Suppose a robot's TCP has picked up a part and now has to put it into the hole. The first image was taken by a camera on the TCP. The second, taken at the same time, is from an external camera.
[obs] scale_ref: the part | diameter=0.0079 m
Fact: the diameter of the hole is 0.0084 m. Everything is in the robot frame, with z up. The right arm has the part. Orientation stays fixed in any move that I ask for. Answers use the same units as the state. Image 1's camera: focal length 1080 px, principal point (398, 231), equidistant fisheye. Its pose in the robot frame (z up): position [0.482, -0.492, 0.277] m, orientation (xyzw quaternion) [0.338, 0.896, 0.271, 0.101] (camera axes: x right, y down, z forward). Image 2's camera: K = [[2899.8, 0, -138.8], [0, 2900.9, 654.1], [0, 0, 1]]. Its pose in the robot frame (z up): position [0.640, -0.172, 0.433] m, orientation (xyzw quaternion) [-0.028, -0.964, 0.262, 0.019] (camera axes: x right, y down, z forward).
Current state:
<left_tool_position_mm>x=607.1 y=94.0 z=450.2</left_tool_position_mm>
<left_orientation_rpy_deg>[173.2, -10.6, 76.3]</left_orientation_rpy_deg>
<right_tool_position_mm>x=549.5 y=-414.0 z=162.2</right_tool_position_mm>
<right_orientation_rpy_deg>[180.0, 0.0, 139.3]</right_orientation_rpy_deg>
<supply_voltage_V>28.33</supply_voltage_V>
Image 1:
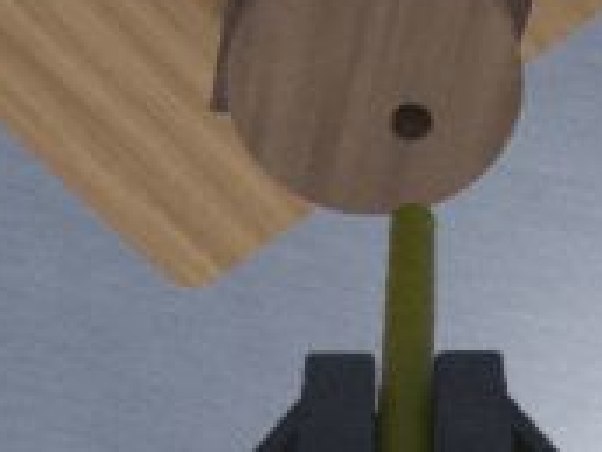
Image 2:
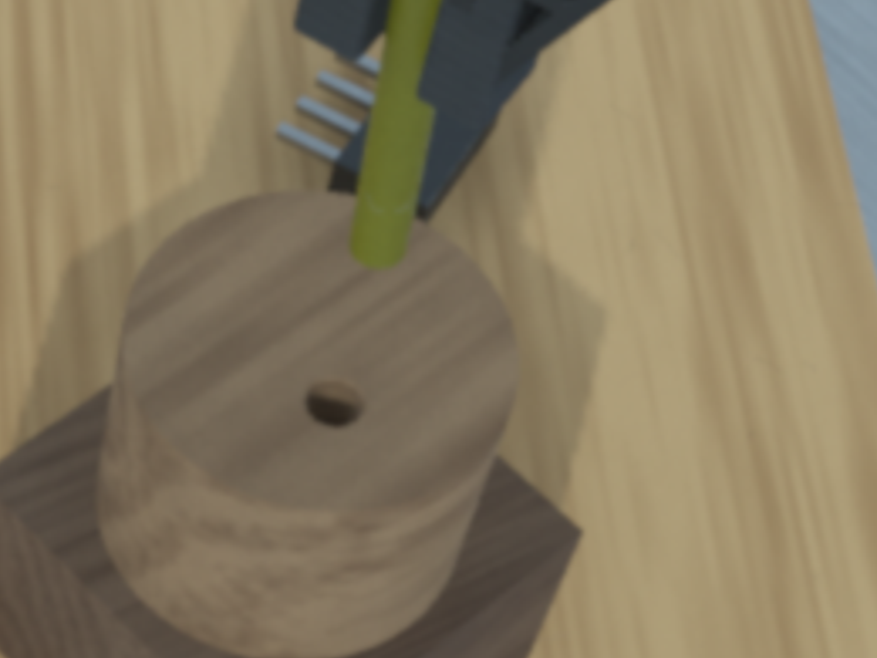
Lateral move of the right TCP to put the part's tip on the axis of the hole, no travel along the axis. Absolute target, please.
x=549.6 y=-413.9 z=162.2
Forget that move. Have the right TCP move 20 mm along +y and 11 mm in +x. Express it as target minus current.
x=11.0 y=20.0 z=0.0
